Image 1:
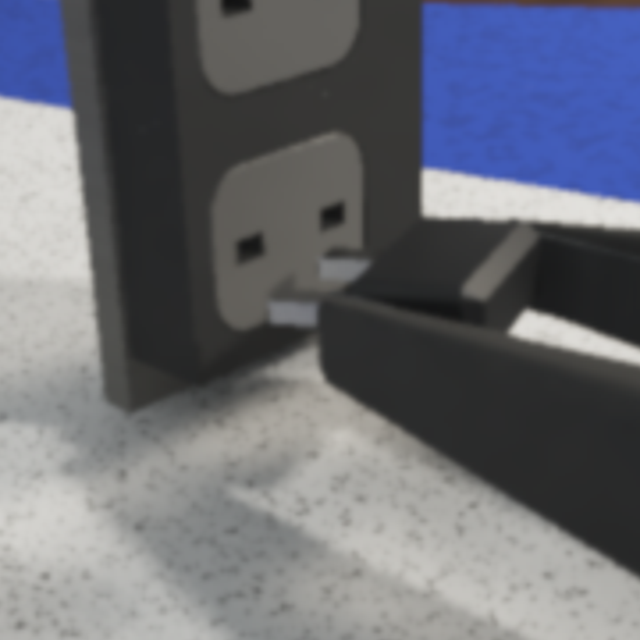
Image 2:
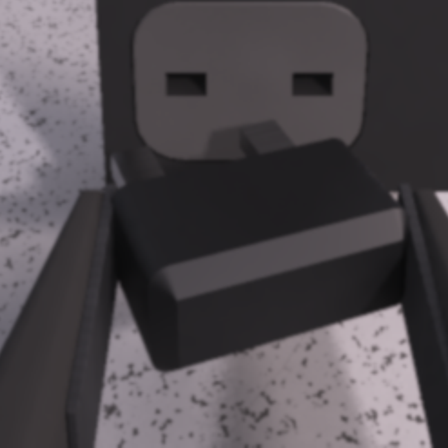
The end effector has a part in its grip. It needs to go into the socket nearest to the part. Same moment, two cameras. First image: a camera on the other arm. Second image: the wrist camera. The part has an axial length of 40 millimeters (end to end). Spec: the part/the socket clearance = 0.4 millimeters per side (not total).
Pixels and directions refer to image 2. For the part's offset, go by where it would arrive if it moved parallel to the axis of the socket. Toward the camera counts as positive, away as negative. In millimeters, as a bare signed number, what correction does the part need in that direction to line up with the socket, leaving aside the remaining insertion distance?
5
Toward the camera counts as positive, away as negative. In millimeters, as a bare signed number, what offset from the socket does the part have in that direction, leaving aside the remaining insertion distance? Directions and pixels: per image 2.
-5
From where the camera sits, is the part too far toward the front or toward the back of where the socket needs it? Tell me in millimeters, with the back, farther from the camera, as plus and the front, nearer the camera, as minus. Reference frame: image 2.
+5 mm
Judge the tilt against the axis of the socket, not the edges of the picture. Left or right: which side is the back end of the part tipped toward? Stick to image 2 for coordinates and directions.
Right
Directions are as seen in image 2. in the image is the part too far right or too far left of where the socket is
too far left
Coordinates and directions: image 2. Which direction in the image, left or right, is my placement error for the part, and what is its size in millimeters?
Left, 9 mm
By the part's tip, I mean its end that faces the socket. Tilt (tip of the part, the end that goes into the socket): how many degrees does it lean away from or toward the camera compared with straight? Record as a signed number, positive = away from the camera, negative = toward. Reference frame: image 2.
4°
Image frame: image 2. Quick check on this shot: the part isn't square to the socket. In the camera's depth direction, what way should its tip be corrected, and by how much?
Toward the camera, 4°
